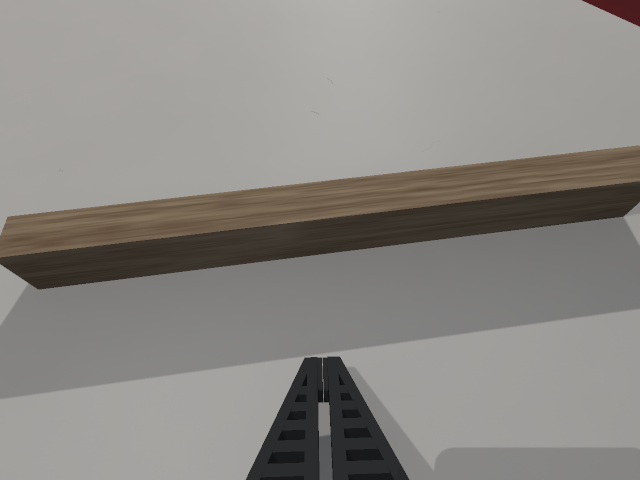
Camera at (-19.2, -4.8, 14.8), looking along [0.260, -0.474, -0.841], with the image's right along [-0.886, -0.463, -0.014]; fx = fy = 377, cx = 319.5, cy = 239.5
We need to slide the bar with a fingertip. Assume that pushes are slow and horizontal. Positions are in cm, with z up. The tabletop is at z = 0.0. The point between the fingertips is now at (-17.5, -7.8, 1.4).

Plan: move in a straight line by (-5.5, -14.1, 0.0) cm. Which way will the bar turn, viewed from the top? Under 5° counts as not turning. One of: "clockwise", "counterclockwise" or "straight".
counterclockwise

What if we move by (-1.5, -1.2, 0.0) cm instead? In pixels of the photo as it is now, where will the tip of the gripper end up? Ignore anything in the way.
(374, 353)
